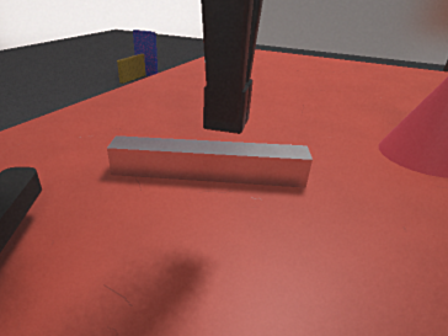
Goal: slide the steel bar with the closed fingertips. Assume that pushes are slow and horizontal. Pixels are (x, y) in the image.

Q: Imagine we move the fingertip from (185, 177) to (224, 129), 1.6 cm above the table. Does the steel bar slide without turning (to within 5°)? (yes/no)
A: no
